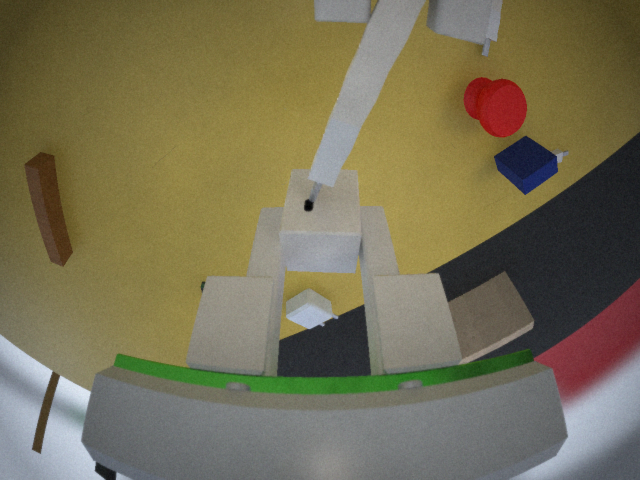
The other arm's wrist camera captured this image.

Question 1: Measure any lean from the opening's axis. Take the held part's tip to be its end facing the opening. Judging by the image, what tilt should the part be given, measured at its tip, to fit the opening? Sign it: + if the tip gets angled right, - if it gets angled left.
16°
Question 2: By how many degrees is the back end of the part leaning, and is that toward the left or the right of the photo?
16°, toward the right.
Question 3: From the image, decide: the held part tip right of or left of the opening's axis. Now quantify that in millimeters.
2 mm right
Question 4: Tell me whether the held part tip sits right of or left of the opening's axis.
right
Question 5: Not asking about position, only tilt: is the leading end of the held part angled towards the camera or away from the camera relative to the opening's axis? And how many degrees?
9 degrees away
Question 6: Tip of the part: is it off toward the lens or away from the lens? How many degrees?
Away from the lens, 9°
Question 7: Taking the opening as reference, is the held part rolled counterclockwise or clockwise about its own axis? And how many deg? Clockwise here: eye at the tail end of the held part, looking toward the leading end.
7 degrees clockwise
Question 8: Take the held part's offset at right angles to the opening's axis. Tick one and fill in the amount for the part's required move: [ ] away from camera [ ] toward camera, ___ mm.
Toward camera, 3 mm
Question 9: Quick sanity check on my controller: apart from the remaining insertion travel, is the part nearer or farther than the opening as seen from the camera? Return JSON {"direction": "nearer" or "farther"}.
{"direction": "farther"}
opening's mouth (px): [308, 205]
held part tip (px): [313, 196]
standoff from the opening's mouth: 1 mm
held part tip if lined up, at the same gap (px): [308, 202]
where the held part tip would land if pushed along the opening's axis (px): [313, 198]
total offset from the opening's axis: 3 mm
